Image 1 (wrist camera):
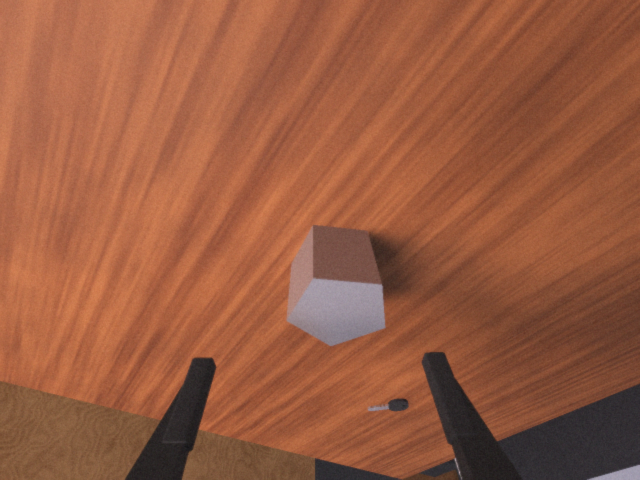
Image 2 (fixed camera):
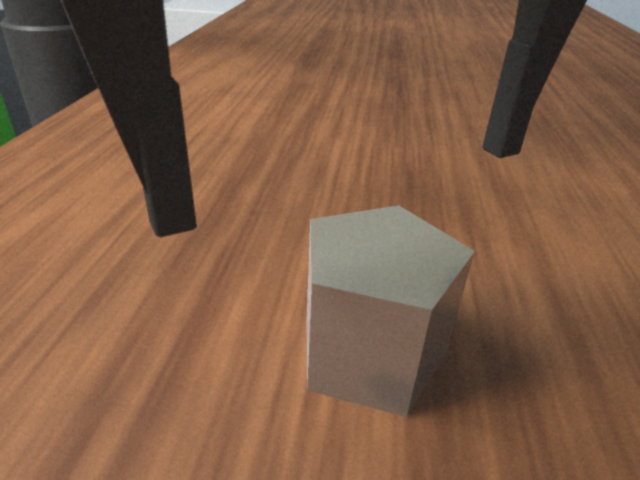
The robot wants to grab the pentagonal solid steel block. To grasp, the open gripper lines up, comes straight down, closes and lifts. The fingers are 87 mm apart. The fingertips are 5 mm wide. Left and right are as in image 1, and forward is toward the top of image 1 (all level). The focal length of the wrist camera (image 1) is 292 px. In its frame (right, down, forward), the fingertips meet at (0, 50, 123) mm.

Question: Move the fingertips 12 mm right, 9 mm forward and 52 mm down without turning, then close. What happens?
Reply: It's held firmly, and lifts cleanly.

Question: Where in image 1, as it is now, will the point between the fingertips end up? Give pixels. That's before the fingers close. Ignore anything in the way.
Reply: (339, 263)
